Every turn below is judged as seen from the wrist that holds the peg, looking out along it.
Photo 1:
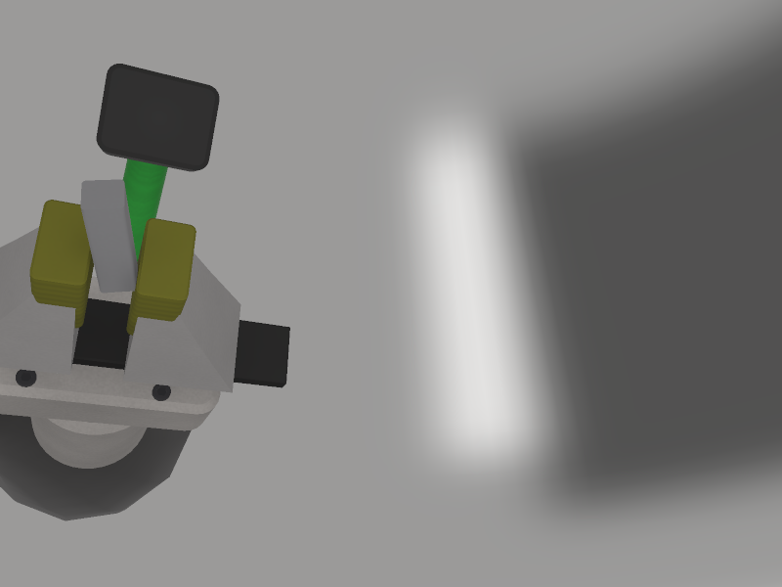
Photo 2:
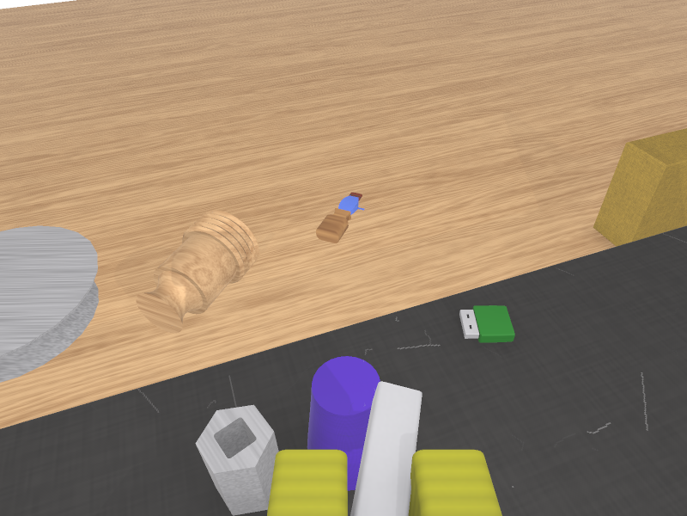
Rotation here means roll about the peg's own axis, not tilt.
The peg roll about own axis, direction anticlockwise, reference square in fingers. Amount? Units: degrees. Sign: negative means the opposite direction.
-7

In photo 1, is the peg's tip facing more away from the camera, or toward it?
Toward

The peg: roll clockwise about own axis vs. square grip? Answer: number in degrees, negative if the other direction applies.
7
